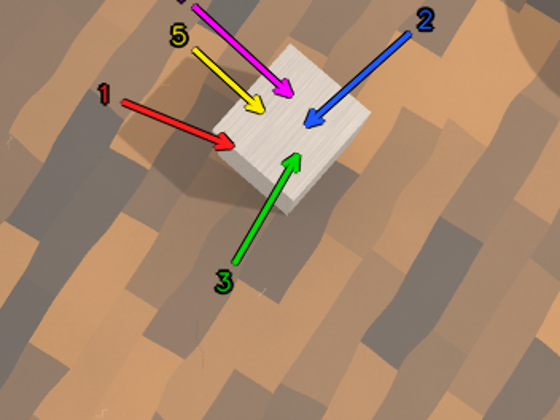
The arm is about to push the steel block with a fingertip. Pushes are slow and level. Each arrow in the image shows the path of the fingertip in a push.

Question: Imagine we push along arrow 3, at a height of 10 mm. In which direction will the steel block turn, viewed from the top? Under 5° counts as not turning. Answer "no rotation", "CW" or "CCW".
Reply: CCW
